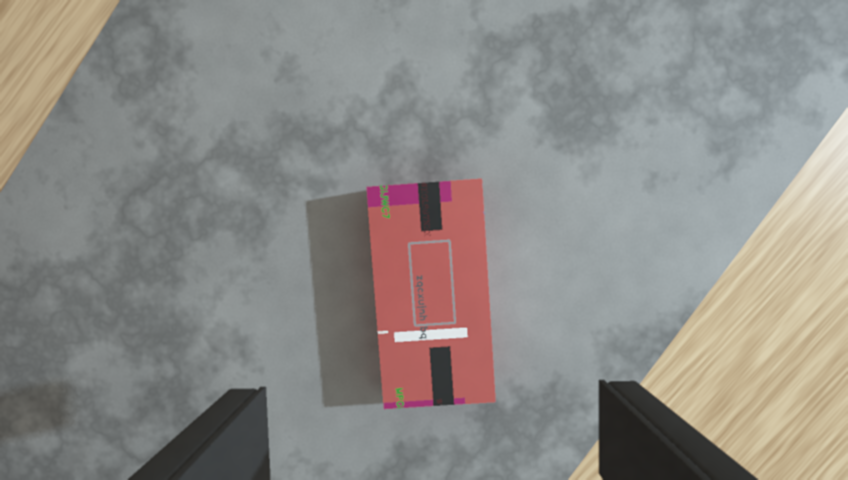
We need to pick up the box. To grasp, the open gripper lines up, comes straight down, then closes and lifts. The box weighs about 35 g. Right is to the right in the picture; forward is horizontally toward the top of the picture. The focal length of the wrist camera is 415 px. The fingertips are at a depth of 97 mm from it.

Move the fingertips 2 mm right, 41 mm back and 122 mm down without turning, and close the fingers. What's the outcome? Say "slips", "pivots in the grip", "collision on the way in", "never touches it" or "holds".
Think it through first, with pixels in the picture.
Open fingertips: (360, 387) and (505, 384)
Their height above the table: 12 mm
Way in: clear.
The fingers overlap it by 10 mm from their tips.
Width at the pads: 57 mm
Once gripped, the pads press on it head-on.
Weight: about 35 g
Center of mass: (431, 292), 51 mm horizontally from the middle of where it's gripped
The pads can hold that.
Answer: holds
